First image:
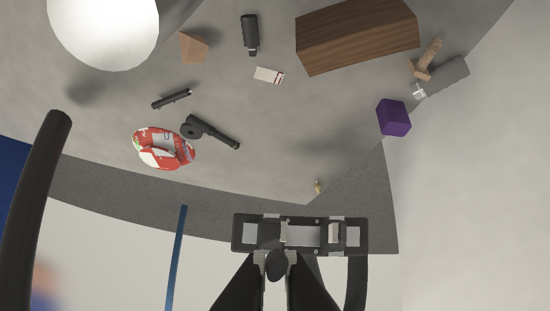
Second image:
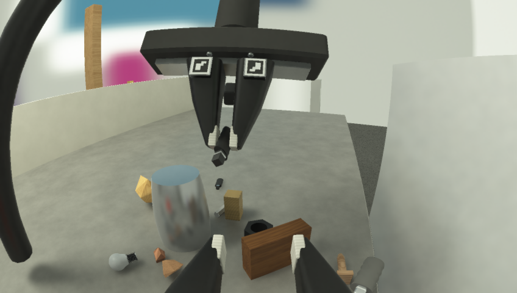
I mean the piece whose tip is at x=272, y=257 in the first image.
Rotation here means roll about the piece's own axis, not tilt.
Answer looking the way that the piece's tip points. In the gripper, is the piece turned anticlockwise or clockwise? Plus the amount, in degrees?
Clockwise, 30.7°

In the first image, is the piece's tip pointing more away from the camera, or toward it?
Away
